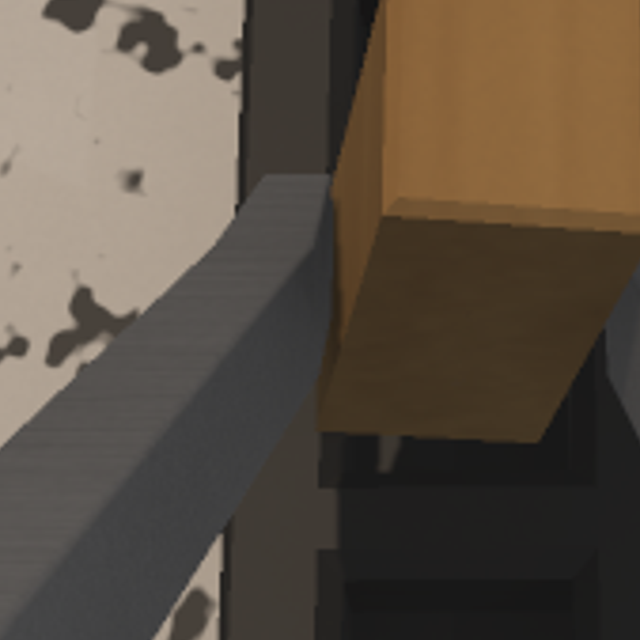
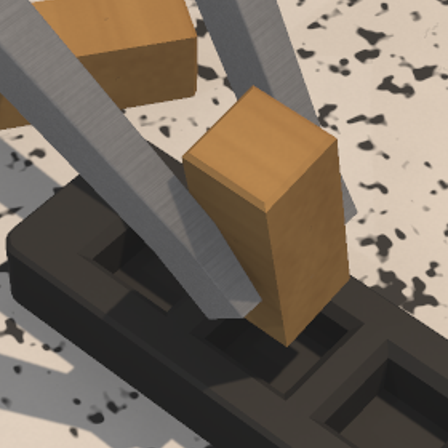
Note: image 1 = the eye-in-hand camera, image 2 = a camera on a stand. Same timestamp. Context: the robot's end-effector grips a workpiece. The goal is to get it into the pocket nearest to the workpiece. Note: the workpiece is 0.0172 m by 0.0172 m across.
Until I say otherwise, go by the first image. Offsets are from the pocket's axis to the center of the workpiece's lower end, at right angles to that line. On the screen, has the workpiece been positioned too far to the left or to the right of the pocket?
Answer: It has been positioned too far to the left.
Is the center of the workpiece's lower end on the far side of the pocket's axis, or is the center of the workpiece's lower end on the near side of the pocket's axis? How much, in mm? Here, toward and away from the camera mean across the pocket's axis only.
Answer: 1.1 mm to the near side
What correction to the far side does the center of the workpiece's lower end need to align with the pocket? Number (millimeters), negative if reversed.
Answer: 1.1
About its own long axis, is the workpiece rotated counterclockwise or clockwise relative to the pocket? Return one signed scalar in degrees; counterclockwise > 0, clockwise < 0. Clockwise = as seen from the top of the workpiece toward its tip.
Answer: -1
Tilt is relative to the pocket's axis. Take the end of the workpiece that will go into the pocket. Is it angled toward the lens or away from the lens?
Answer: Away from the lens
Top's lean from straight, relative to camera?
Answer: 2° toward the camera.
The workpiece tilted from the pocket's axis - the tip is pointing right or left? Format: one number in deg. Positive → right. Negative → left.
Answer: -10
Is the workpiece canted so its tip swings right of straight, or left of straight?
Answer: Left
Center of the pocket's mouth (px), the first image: [458, 356]
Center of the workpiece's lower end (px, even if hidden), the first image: [427, 335]
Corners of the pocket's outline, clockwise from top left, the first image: [347, 253], [569, 251], [572, 462], [343, 464]
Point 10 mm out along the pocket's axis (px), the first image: [454, 310]
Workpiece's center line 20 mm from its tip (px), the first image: [465, 239]
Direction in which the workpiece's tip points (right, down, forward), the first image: [-0.17, 0.39, 0.90]
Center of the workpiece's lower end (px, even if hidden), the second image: [281, 289]
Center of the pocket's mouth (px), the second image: [277, 328]
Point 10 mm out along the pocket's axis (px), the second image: [279, 293]
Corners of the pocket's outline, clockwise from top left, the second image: [204, 331], [270, 271], [349, 324], [284, 388]
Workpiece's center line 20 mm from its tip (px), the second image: [271, 228]
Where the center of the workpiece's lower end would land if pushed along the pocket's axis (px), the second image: [279, 316]
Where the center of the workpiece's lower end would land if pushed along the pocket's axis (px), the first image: [431, 371]
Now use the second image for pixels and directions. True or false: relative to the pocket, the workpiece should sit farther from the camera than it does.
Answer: False
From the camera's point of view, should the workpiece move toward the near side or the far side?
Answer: Toward the near side.
